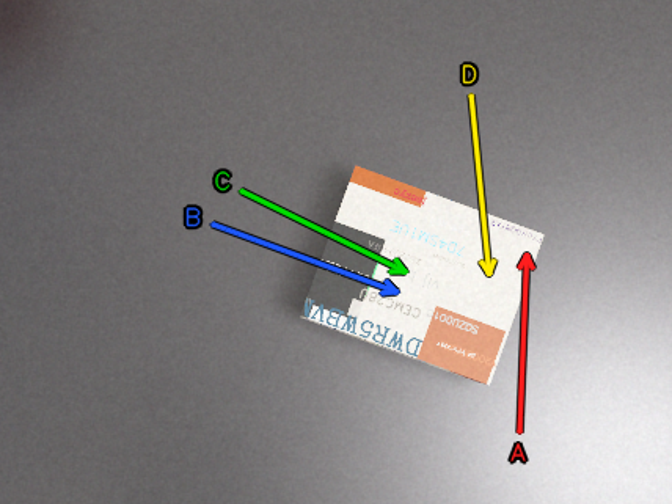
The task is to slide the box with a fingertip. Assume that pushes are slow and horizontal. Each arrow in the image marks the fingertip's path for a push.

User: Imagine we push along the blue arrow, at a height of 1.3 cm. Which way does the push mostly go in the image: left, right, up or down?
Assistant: right

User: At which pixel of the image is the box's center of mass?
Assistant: [418, 277]

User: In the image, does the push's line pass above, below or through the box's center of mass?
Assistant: Below it

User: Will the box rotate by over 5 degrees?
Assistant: Yes.
